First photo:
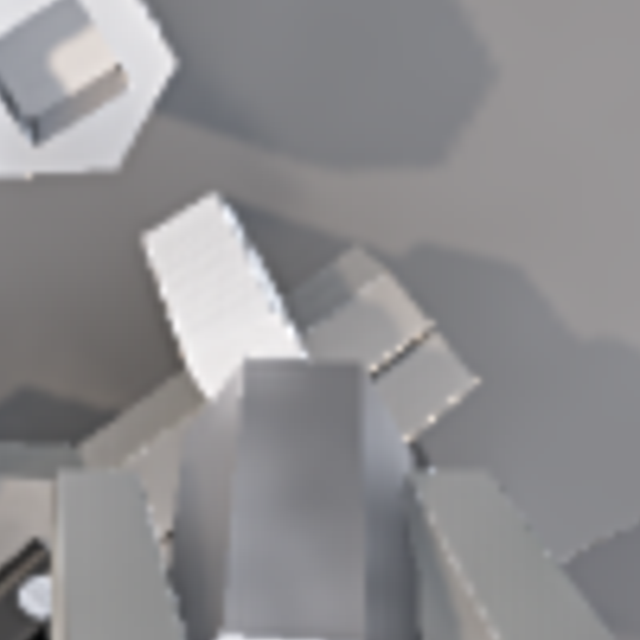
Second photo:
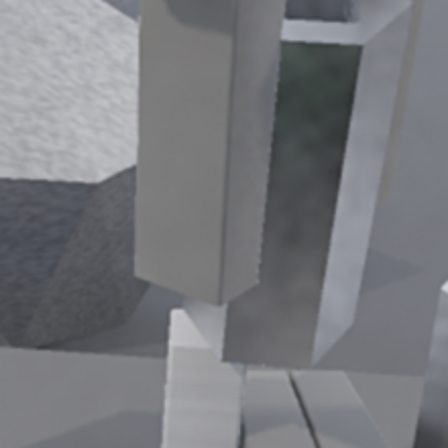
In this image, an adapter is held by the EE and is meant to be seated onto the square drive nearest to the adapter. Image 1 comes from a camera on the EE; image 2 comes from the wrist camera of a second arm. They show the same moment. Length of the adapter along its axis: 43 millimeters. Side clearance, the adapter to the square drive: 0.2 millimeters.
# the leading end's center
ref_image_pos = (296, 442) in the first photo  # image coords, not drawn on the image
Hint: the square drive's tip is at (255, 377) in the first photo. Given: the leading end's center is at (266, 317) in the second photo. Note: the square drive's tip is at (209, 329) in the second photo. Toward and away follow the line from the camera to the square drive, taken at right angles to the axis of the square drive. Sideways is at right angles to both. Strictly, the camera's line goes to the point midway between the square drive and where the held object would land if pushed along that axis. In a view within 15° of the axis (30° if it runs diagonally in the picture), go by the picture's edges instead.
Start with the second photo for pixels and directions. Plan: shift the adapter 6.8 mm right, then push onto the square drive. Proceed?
Not yet. That move goes the wrong way. Swing the adapter's tail end 13° away from the camera, pivoting on its leading end. Move the adapter 6.8 mm left. Then guide it straight on.
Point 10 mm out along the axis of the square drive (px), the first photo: (275, 421)
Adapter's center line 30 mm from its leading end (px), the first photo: (289, 635)
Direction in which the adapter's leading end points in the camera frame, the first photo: [0.19, -0.49, 0.85]
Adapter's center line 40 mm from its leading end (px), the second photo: (304, 23)
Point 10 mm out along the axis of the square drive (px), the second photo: (215, 256)
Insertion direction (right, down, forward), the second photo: [-0.01, 0.88, 0.48]
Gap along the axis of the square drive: 2.1 mm
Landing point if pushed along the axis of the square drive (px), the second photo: (265, 332)
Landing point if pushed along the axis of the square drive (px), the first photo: (292, 433)
